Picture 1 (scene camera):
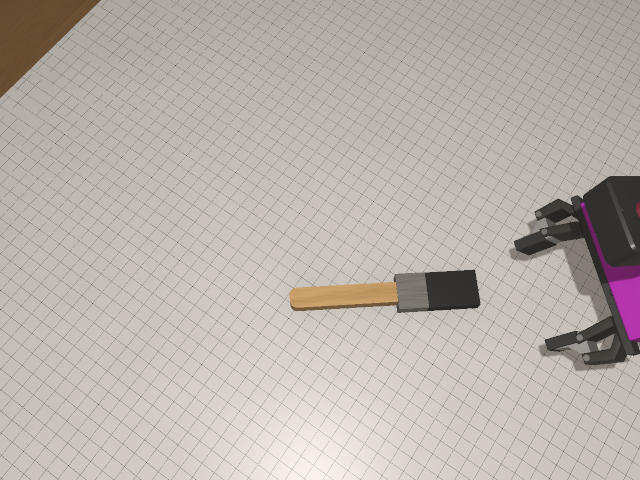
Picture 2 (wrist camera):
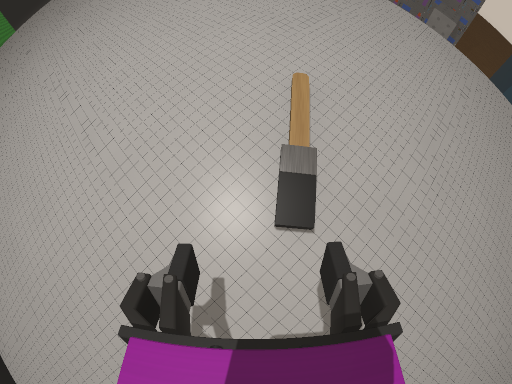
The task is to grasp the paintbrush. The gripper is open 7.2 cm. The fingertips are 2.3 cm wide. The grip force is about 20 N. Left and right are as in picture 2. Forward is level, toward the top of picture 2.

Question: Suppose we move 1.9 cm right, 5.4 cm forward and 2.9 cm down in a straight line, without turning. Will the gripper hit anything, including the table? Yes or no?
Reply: No
